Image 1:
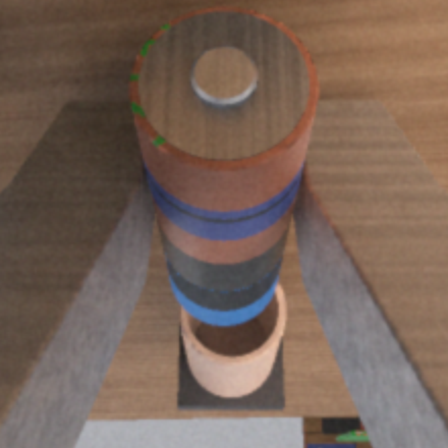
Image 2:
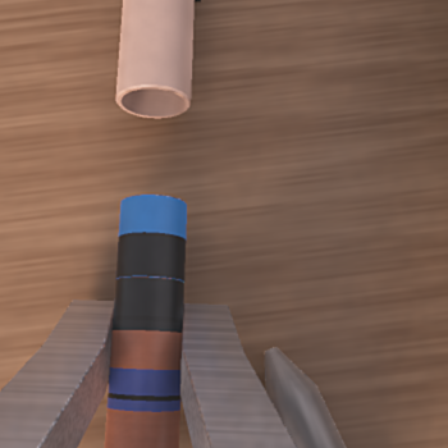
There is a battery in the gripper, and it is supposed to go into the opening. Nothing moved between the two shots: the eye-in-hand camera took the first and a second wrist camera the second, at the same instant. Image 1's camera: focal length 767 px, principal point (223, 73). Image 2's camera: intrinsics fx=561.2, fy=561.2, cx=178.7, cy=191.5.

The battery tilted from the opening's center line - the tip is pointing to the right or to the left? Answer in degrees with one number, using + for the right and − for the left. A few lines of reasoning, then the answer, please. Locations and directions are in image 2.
Tip at (154, 202)
30 mm back along its center line: (146, 346)
If it were straight, that would be at (146, 346)
The difference has a component of 0.0 px to the left
At about 4.99 px/mm, that's 0.0 / 4.99 = 0.0 mm
Its tail end leans asin(0.0 / 30) = 0° that way
=> 0
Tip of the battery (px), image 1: (224, 270)
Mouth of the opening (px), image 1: (232, 308)
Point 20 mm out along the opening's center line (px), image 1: (233, 272)
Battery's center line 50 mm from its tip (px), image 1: (224, 81)
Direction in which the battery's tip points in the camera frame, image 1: [0.00, 0.51, 0.86]
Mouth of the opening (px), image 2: (153, 103)
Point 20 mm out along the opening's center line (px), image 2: (148, 186)
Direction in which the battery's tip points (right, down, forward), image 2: [0.04, -0.96, 0.28]
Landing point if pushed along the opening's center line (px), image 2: (159, 102)
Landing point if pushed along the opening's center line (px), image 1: (224, 313)

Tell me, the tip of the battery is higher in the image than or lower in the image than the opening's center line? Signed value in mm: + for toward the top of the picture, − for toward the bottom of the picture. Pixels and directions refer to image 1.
-0.8

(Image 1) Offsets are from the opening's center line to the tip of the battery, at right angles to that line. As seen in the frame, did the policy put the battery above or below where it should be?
Below
